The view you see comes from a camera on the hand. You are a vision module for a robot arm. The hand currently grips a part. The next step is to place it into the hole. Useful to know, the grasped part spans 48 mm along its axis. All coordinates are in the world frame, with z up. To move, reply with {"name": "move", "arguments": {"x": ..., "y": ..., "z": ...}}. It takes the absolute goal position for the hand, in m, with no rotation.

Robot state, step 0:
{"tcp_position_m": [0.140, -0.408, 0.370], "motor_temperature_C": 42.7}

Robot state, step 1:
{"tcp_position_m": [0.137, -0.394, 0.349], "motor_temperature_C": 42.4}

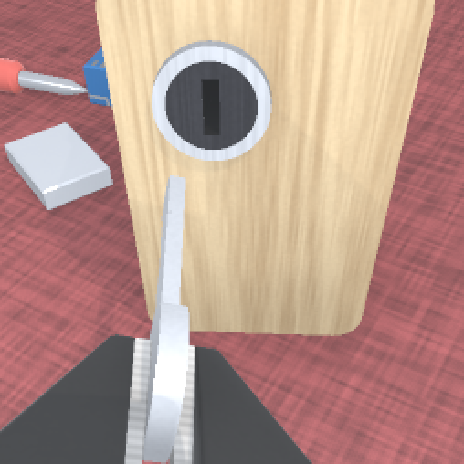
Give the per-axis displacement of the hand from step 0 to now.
[-0.003, 0.014, -0.021]
